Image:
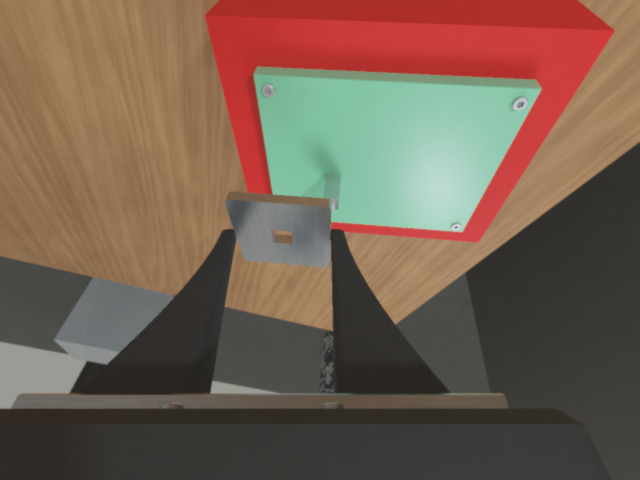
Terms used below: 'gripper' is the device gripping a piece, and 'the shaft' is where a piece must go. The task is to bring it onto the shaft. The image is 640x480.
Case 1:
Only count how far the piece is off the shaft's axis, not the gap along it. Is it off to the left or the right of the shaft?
left

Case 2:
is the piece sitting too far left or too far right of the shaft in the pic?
too far left

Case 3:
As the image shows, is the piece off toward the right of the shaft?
No

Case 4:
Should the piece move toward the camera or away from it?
away

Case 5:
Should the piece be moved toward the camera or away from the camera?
away from the camera
